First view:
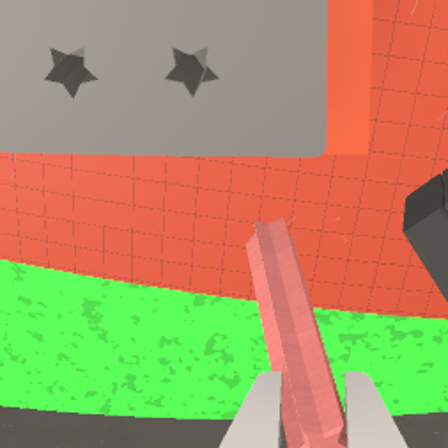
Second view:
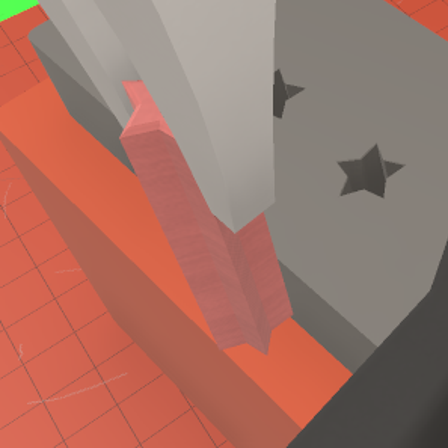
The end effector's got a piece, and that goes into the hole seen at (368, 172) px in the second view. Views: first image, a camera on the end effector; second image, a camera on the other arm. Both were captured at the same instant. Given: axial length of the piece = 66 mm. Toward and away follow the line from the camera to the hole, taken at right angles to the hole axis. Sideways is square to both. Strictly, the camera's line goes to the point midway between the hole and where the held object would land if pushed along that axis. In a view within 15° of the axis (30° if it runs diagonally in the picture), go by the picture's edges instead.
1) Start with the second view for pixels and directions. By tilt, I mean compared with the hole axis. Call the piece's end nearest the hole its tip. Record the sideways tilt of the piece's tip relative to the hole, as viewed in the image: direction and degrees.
Left, 3°

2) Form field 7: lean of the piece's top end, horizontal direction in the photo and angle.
Right, 3°

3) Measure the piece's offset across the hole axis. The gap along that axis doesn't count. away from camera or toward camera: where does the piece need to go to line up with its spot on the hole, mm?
away from camera, 32.5 mm

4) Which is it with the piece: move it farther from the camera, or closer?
Move it farther from the camera, 32.5 mm.

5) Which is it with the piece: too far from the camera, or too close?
Too close to the camera, 32.5 mm.

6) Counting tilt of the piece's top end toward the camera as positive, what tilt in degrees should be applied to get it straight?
-11°

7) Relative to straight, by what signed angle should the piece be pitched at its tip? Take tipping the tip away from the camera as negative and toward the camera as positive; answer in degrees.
+11°

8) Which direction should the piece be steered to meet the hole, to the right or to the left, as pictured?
It should be steered to the right.

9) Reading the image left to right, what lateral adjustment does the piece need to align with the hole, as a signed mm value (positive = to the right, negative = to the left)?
+26.1 mm

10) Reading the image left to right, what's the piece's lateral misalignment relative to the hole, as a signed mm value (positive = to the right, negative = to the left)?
-26.1 mm
